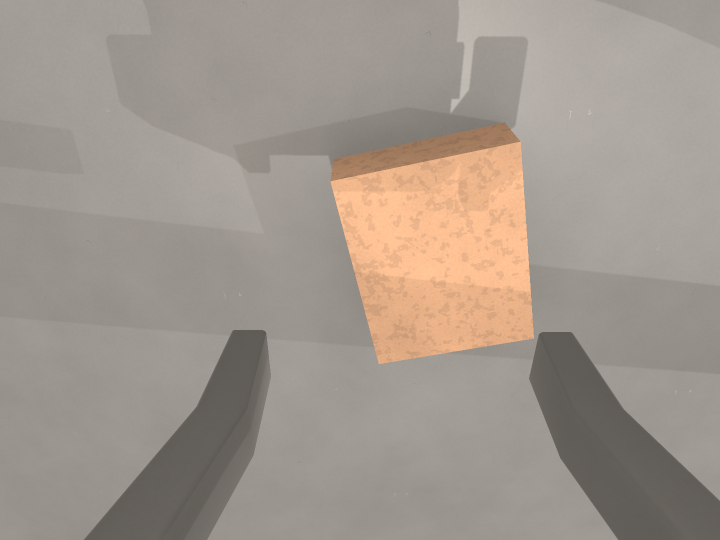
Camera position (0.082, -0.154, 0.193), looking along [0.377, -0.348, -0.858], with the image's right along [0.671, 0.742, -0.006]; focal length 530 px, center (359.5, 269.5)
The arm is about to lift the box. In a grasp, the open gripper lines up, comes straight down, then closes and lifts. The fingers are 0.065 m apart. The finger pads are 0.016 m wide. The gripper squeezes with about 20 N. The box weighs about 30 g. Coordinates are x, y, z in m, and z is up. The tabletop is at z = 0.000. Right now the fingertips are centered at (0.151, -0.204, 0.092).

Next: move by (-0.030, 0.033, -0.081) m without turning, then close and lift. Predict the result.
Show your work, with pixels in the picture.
Open fingertips: (308, 95) and (503, 96)
Their height above the table: 0.011 m
Way in: clear.
Between the pads: nothing. They close 0.005 m to the side of it.
Answer: The fingers miss it, and close on air.

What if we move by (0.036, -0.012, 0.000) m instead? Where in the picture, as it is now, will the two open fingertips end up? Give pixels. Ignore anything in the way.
(334, 450) and (568, 452)

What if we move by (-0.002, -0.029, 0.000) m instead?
(187, 408) and (433, 410)

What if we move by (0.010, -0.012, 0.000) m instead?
(266, 403) and (515, 405)
